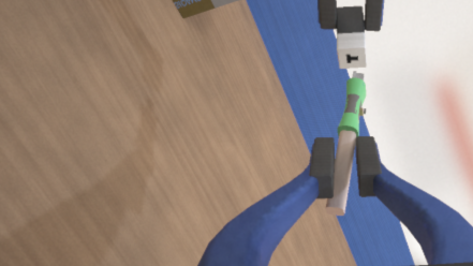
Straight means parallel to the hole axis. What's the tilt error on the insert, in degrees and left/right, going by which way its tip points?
10° right
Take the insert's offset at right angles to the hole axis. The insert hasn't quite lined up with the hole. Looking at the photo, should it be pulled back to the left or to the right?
It should be pulled back to the left.
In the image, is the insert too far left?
No
